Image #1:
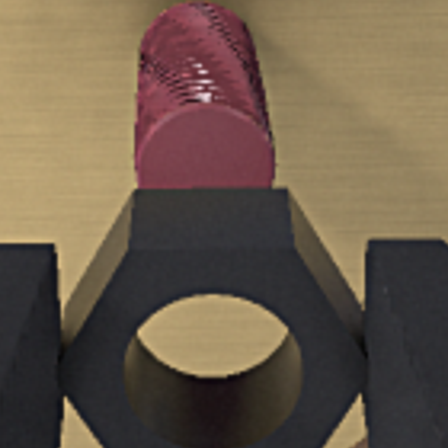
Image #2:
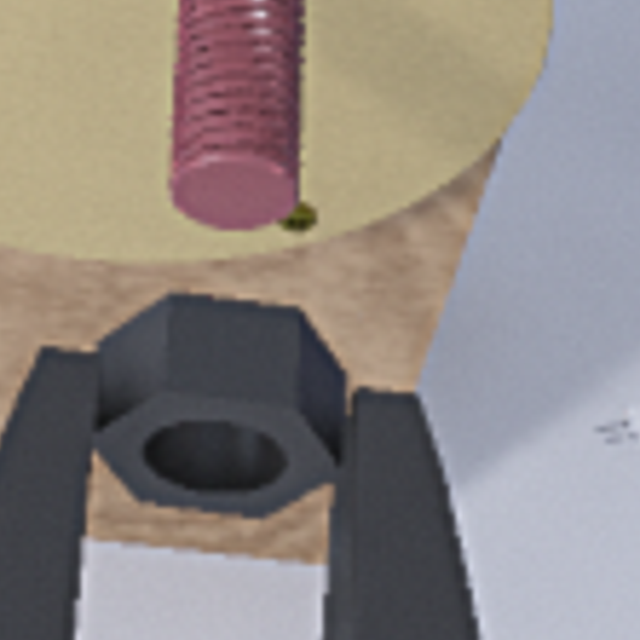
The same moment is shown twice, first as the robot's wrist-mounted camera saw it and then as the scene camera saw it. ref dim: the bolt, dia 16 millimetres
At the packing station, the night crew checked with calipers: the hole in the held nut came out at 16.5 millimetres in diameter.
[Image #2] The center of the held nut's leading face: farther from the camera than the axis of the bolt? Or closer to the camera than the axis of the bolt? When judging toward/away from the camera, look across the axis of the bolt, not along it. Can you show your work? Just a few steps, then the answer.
Image #2: leading end at (221, 356), bolt at (233, 196)
Image #1: leading end at (212, 304), bolt at (205, 171)
Let g be the gap along the axis, d the offset away from image #2's camera, and s the offset to the right in image #2
s ≈ -0.7 mm
In image #2 it looks 18.7 mm out along the axis: 0.82 g + 0.58 d = 18.7
In image #1 it looks 13.3 mm out along the axis: 0.39 g + 0.92 d - 0.05 s = 13.3
Solving: g = 18.0 mm, d = 6.8 mm
Final answer: farther
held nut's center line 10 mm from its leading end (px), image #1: (212, 355)
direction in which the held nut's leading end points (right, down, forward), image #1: [-0.01, -0.36, 0.93]
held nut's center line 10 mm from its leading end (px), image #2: (216, 430)
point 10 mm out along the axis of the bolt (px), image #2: (231, 266)
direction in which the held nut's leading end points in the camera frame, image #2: [0.13, -0.79, 0.59]
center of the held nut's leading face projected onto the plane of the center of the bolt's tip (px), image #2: (226, 228)
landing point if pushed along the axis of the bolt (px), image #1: (206, 226)
